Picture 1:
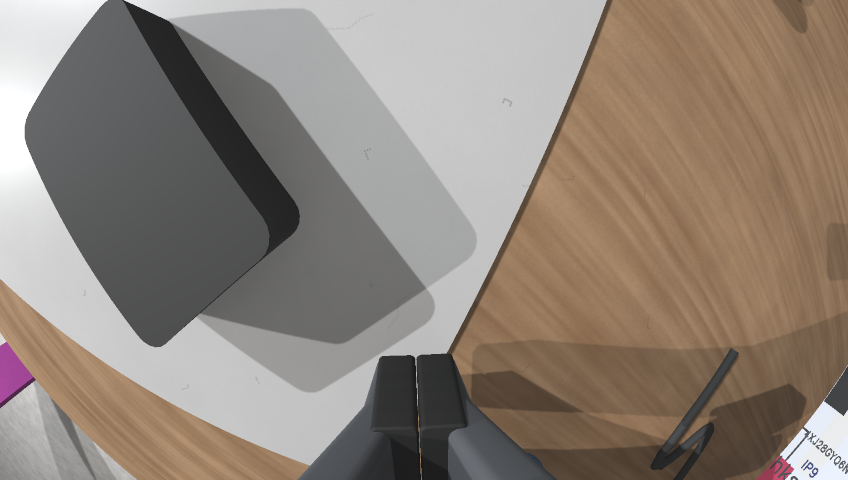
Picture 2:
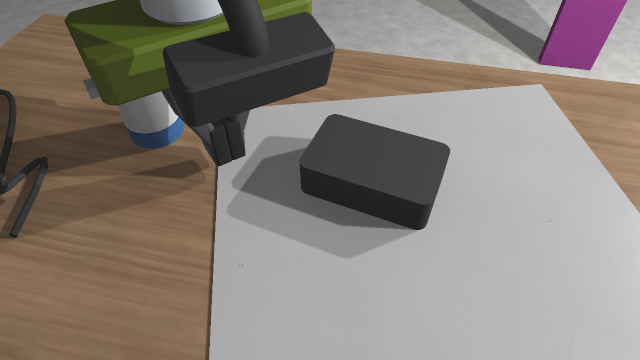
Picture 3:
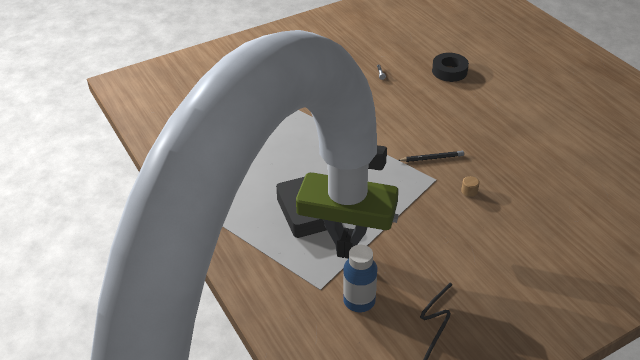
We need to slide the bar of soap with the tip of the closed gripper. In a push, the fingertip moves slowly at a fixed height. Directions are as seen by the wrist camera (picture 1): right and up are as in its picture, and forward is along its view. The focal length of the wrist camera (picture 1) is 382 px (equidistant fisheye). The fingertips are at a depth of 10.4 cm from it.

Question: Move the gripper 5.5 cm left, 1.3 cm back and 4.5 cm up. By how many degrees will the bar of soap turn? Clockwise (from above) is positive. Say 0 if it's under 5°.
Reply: 0

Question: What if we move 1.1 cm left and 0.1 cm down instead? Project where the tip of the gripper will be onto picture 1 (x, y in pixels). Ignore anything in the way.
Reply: (379, 392)

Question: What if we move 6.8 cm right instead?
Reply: (630, 376)
